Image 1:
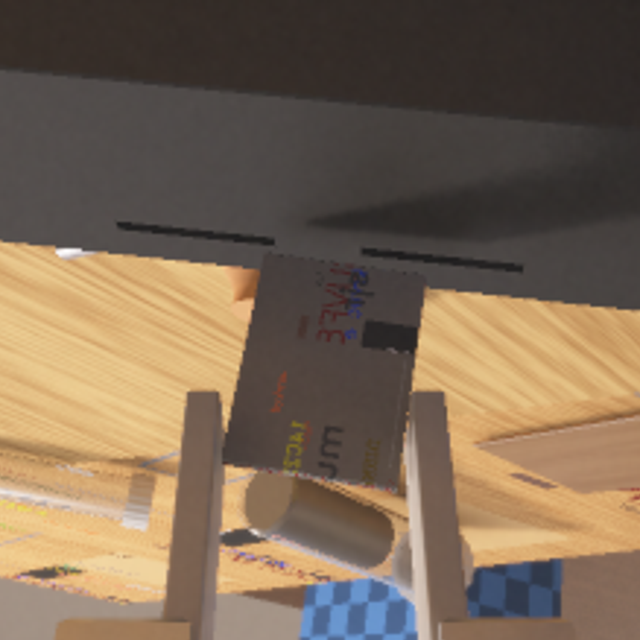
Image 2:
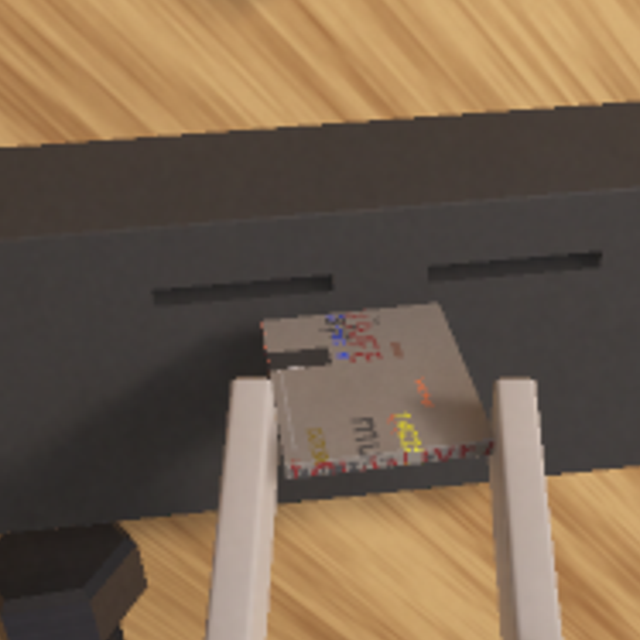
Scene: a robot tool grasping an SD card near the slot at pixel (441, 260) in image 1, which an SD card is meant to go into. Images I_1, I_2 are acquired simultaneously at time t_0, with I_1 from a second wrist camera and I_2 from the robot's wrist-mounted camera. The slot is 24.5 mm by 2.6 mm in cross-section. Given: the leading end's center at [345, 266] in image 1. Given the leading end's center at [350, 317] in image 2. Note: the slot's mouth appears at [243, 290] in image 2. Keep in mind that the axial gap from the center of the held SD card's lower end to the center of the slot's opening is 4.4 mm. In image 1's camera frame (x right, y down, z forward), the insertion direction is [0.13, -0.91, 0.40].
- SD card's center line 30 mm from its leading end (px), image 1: [310, 462]
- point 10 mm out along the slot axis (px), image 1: [436, 320]
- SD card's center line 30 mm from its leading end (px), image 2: [389, 449]
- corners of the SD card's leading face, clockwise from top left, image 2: [261, 320], [438, 302], [438, 315], [262, 333]
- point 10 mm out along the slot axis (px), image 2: [246, 328]
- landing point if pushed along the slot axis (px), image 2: [347, 302]
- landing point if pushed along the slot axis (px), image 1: [349, 240]
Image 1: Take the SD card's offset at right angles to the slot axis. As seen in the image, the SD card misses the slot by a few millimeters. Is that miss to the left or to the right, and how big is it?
To the left, 14 mm
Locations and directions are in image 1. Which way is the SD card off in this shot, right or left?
It's off to the left.
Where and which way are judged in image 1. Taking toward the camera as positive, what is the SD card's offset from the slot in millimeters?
3 mm
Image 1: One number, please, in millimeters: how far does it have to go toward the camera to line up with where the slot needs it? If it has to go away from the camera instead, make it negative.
-3 mm
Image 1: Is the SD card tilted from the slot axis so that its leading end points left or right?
right
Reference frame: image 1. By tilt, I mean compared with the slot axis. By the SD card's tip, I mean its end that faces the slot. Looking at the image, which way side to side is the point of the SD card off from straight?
Right
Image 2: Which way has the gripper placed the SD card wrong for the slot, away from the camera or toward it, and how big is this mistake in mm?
Away from the camera, 4 mm.
